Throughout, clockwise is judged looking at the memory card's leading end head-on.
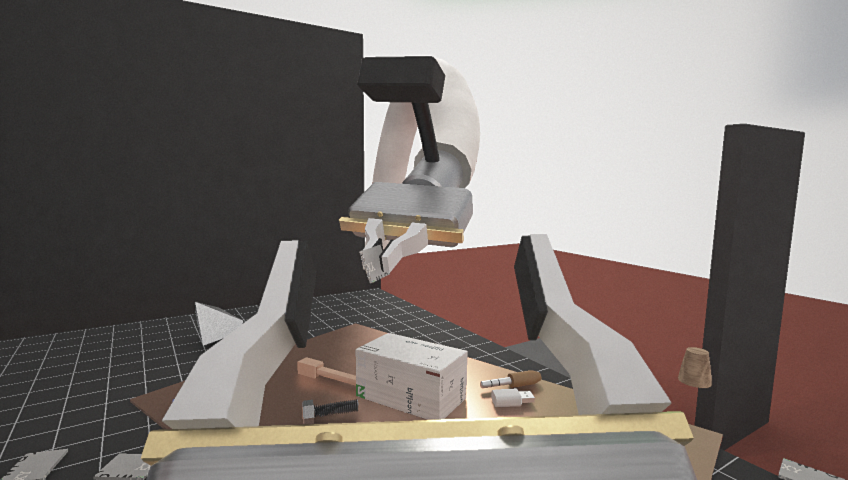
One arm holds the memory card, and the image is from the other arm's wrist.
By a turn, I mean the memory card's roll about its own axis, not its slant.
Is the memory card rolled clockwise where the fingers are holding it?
No
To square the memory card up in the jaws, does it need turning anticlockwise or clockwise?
Clockwise
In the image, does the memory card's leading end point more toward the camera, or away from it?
Toward
